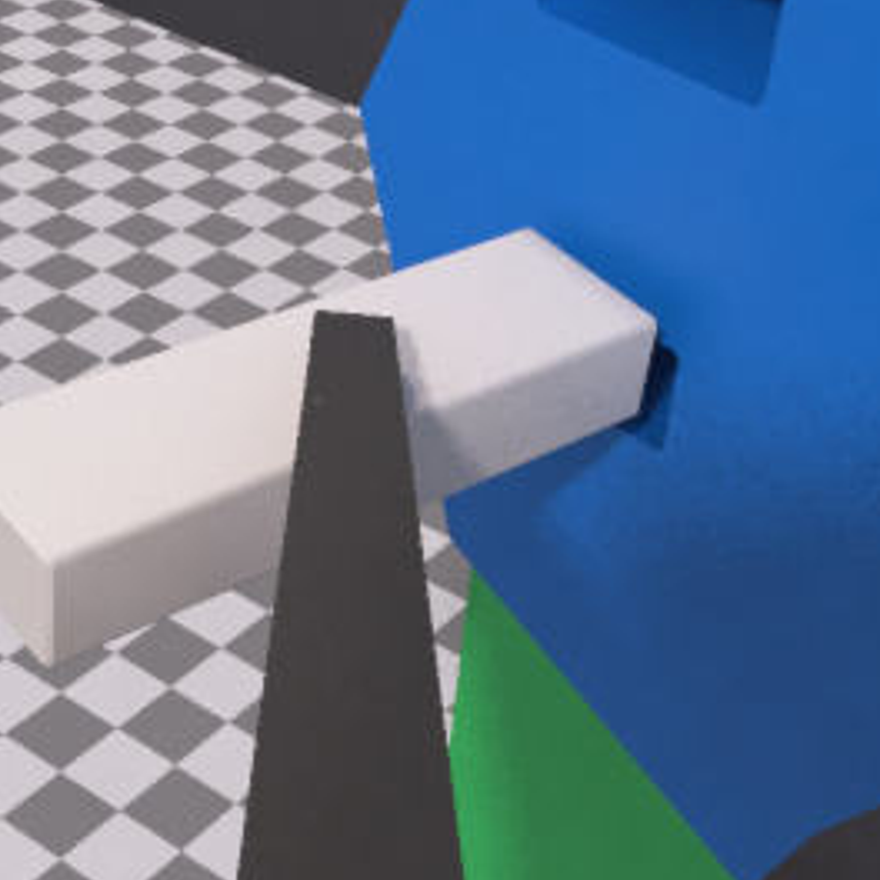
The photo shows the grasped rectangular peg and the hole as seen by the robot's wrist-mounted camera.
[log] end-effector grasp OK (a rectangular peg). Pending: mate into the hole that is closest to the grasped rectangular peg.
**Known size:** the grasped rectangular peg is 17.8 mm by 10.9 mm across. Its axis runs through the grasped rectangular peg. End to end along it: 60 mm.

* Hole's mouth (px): [596, 361]
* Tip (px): [583, 319]
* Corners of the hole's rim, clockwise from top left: [532, 271], [680, 354], [662, 453], [519, 368]
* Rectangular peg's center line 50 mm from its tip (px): [108, 501]
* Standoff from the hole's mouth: 2.6 mm
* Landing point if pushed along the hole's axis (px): [601, 310]
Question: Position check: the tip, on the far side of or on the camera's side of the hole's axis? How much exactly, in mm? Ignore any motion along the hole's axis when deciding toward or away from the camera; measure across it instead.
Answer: Camera's side, 3.8 mm
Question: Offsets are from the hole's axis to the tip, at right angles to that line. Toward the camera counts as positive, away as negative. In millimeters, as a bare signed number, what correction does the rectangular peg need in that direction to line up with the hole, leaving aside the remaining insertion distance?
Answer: -3.8
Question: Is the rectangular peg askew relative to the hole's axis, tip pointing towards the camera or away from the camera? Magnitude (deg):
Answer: Towards, 4°
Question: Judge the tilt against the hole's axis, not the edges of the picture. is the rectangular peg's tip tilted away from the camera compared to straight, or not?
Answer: no
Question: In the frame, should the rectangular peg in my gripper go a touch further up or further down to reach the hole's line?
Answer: down
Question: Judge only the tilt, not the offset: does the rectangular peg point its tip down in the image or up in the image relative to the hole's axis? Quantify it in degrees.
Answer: Down, 5°
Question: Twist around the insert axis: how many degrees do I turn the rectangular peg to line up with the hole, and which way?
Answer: 3°, counterclockwise
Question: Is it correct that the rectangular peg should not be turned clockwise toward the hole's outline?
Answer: Yes
